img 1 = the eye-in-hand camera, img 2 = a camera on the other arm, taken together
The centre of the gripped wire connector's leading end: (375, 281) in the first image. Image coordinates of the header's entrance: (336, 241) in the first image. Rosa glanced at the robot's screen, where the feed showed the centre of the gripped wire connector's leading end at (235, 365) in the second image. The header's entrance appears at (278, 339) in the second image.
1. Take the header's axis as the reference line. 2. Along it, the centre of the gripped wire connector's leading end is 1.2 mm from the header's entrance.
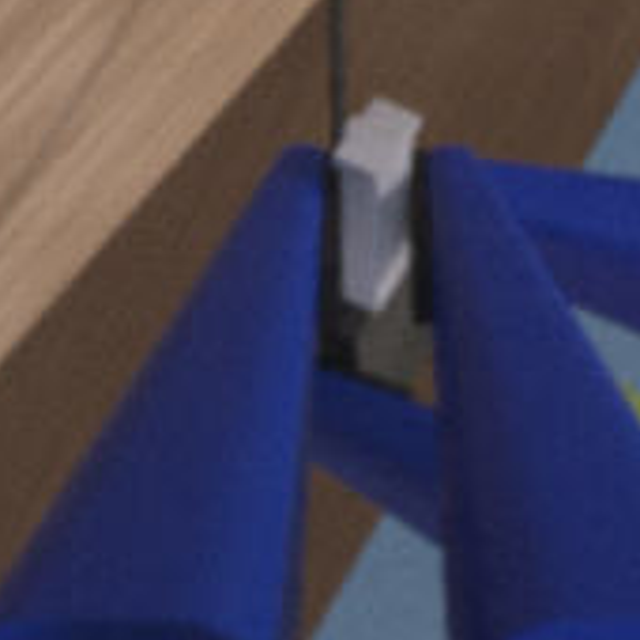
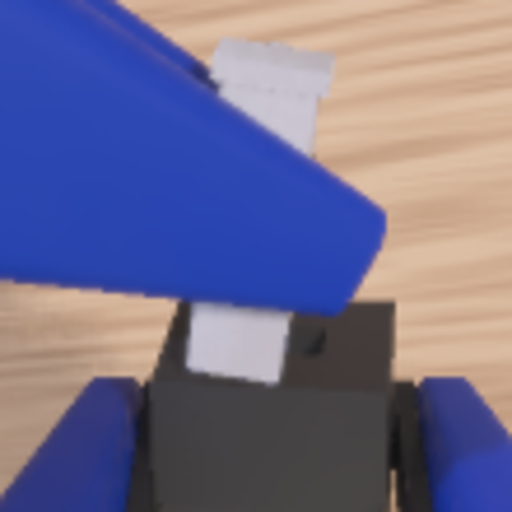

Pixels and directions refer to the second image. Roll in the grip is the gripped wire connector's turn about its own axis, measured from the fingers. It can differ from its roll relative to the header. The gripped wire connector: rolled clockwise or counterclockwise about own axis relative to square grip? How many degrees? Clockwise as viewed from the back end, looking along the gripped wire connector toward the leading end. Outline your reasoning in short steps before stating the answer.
Across its leading end, its midline runs from (189, 357) to (281, 372)
Square in the fingers, that would run from (191, 369) to (277, 361)
So it's rolled about 30° clockwise
Answer: 30° clockwise
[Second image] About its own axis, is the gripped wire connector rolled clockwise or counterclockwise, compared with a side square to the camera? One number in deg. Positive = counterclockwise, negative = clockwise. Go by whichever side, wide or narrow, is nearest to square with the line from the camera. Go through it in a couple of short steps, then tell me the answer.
Across its leading end, its midline runs from (189, 357) to (281, 372)
Square to the camera, that would run from (189, 359) to (281, 371)
So it's rolled about 4° clockwise
Answer: -4
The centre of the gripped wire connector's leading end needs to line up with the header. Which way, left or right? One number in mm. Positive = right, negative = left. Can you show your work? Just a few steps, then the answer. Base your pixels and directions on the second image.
Leading end at (235, 365), header at (278, 339)
Gap along the axis ≈ 1.2 mm
Pushed straight in, it lands at (235, 378)
Its miss has a component of 43.2 px left
Scale that way ≈ 11.33 px/mm
Offset = 43.2 / 11.33 = 3.8 mm
Answer: 3.8
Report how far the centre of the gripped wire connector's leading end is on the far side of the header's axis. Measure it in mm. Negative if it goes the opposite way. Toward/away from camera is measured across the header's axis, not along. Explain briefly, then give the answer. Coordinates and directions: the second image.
The second image: leading end at (235, 365), header at (278, 339)
The first image: leading end at (375, 281), header at (336, 241)
Let g be the gap along the axis, d the offset away from the second image's camera, and s the offset to the right in the second image
s ≈ -3.8 mm
In the second image it looks -2.2 mm out along the axis: 0.89 g + 0.46 d + 0.01 s = -2.2
In the first image it looks 4.2 mm across the axis (right is positive): -0.87 d + 0.5 s = 4.2
Solving: g = 1.2 mm, d = -7.0 mm
Answer: -7.0
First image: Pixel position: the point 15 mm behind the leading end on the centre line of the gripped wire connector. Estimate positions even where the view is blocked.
(376, 207)
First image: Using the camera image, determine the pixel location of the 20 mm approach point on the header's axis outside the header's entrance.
(327, 157)
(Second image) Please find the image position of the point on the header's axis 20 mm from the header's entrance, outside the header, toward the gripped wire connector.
(278, 131)
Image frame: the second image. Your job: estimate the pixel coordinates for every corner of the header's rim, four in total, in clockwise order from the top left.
(236, 323), (327, 327), (322, 355), (228, 351)
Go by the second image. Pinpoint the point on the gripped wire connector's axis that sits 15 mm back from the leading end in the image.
(256, 204)
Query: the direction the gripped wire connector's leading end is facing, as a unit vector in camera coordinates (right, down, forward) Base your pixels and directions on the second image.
[-0.12, 0.95, 0.29]
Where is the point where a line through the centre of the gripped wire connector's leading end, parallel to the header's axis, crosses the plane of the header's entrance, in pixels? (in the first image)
(376, 286)
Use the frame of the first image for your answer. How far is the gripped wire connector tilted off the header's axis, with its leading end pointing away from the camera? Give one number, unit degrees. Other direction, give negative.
-7
